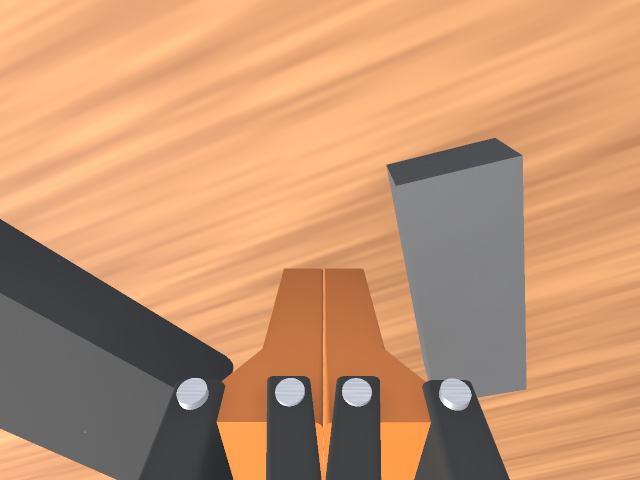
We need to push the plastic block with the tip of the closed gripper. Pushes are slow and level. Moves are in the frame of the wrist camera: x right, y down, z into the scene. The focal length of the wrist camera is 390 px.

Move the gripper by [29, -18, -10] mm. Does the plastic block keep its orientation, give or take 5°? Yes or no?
No
